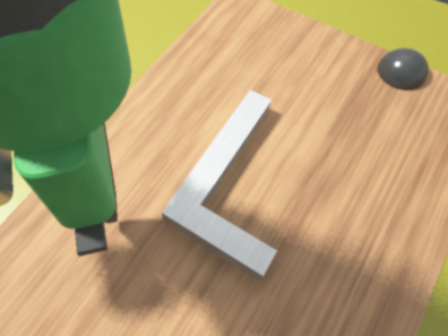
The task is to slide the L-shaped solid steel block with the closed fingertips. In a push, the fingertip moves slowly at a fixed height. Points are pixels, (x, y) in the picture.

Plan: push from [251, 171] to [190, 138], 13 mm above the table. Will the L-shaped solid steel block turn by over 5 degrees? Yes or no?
Yes
